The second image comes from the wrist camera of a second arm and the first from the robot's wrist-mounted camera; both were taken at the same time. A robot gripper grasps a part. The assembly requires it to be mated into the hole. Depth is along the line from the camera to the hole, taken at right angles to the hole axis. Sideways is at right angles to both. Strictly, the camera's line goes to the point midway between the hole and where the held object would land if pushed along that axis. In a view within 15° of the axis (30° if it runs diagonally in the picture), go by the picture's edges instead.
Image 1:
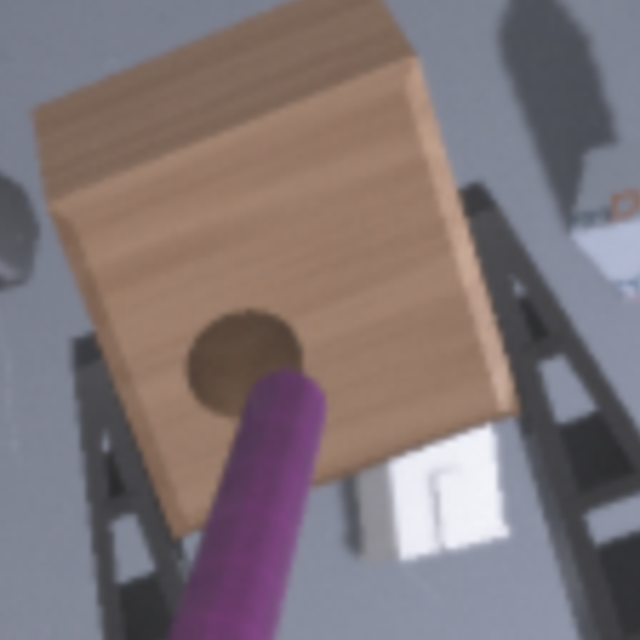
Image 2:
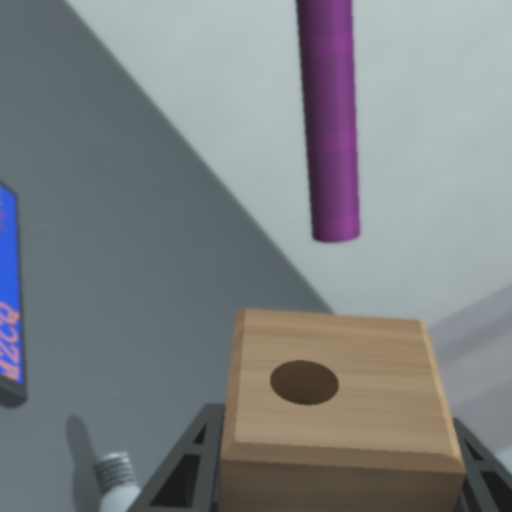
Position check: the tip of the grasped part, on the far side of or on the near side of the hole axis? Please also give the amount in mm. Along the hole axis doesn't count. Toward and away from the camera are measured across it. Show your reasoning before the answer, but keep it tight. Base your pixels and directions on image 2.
Image 2: tip at (336,235), hole at (304,381)
Image 1: tip at (285,409), hole at (244,365)
Let g be the gap along the axis, d the offset away from image 2's camera, and s the offset to the right in image 2
s ≈ 2.1 mm
In image 2 it looks 23.1 mm out along the axis: 0.77 g + 0.64 d - 0.01 s = 23.1
In image 1 it looks 5.1 mm out along the axis: 0.41 g - 0.91 d + 0.06 s = 5.1
Solving: g = 25.2 mm, d = 5.9 mm
Final answer: 5.9 mm to the far side

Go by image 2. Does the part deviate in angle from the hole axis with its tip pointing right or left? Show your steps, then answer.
Tip at (336,235)
20 mm back along its center line: (328,98)
If it were straight, that would be at (354,104)
The difference has a component of 25.7 px left
At about 7.21 px/mm, that's 25.7 / 7.21 = 3.6 mm
Its tail end leans asin(3.6 / 20) = 10° that way, so its tip points right
Final answer: Right

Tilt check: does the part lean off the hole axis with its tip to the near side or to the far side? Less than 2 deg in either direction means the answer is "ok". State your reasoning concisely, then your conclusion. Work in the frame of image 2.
If it were straight, the part would be seen about 63° from end-on
It's seen about 73° from end-on
Its tail end leans 73 - 63 = 10° to the far side, so its tip points to the near side
Final answer: Near side
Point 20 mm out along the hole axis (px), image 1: (268,446)
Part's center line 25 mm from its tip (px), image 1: (261,495)
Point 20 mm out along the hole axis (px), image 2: (316,283)
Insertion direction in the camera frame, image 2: [-0.05, 0.77, 0.64]
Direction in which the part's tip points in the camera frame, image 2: [0.10, 0.87, 0.47]
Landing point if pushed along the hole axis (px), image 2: (318,362)
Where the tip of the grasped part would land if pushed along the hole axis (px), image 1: (253,308)
